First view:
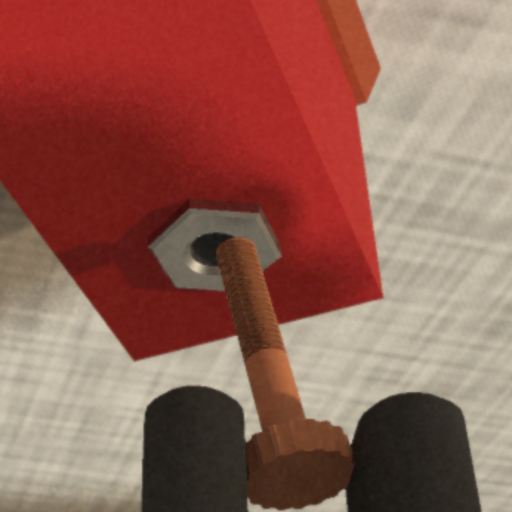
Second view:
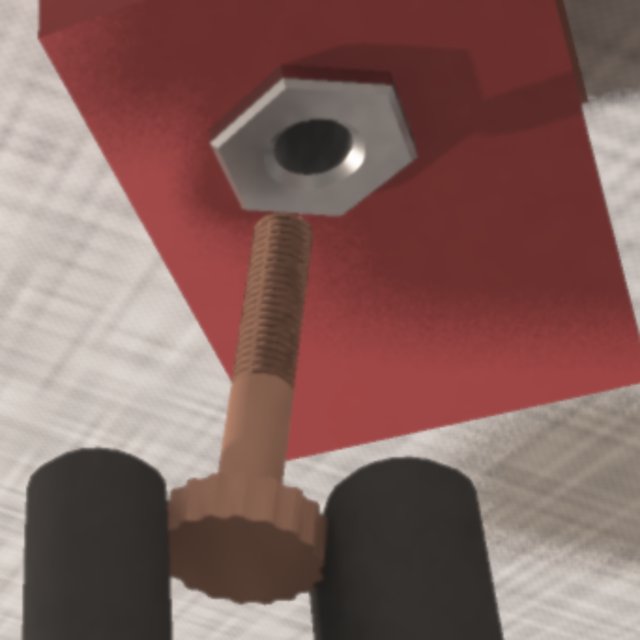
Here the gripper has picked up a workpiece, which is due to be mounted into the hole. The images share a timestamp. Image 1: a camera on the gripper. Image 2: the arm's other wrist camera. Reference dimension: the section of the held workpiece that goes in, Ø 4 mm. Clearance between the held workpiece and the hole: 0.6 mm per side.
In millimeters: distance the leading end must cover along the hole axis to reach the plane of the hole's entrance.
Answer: 3.2 mm

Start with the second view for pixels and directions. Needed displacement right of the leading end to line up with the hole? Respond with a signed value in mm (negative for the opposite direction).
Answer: 2.5

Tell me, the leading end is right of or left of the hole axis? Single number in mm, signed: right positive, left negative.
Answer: -2.5

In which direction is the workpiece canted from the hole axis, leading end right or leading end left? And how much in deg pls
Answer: right, 10 deg

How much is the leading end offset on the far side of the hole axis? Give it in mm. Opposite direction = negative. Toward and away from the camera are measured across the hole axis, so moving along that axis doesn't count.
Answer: 3.6

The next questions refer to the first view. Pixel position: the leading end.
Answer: (235, 250)

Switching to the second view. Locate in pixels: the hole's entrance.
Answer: (314, 154)

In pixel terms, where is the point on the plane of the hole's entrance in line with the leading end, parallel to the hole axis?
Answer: (279, 198)

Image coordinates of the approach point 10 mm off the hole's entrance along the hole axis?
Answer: (328, 264)

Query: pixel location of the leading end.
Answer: (283, 231)

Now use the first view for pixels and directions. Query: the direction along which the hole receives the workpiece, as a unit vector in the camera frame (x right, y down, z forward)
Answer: [0.10, -0.80, 0.59]

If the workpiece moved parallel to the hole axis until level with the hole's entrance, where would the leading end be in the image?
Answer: (234, 226)

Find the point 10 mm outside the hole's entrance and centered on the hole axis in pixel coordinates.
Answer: (216, 329)

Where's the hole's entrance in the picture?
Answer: (214, 254)

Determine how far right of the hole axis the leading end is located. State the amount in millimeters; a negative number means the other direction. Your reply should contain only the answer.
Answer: 2.0

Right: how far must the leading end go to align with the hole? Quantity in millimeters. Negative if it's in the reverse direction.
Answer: -2.0
